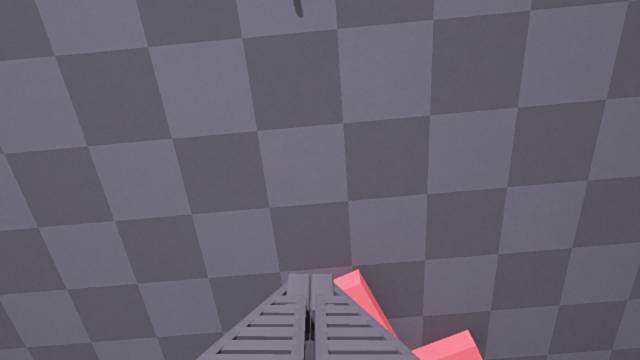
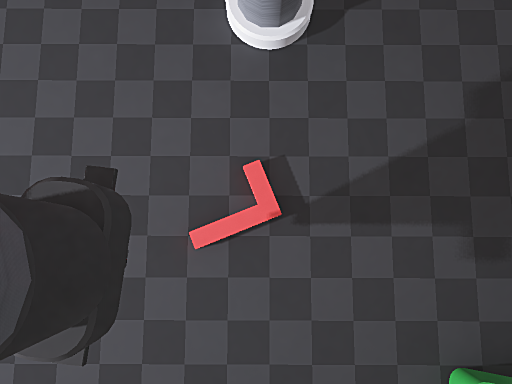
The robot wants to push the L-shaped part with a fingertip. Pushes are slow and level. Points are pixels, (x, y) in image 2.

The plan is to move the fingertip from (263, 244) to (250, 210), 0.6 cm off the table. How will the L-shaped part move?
It slides, and turns counterclockwise by about 25° (seen from above).
